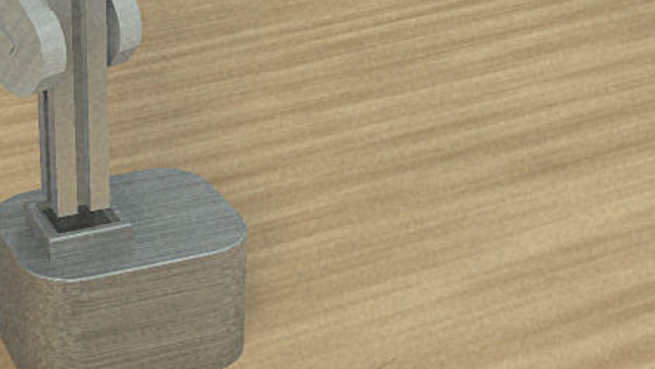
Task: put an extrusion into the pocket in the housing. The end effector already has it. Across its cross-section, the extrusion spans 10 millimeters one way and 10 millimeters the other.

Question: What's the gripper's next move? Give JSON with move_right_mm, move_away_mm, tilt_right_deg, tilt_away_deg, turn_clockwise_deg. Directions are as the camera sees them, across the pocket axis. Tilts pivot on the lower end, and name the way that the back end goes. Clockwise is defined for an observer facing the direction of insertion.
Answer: {"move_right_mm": 0.2, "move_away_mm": -0.2, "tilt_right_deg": 0, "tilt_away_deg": 0, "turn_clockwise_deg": 0}

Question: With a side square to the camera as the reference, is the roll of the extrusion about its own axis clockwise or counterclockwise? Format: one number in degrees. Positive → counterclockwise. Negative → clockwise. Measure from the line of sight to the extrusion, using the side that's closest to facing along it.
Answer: 18.2

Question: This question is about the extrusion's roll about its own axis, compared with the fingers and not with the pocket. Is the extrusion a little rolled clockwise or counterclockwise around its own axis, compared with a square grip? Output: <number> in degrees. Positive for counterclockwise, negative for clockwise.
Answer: -20.1
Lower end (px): (75, 200)
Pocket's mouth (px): (76, 211)
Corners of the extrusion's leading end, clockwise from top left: (41, 193), (91, 183), (109, 207), (58, 217)
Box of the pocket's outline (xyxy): [41, 194, 113, 230]
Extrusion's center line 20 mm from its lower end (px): (72, 102)
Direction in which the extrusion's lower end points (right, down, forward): [0.03, 0.90, 0.43]
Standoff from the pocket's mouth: 2 mm
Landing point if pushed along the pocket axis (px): (75, 211)
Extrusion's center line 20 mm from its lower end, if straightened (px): (72, 102)
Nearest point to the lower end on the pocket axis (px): (76, 200)
